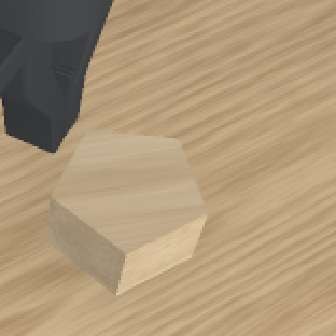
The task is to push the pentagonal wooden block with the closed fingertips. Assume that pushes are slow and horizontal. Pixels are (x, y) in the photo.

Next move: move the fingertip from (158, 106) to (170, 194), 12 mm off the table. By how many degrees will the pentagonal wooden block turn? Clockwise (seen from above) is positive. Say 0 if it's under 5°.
36
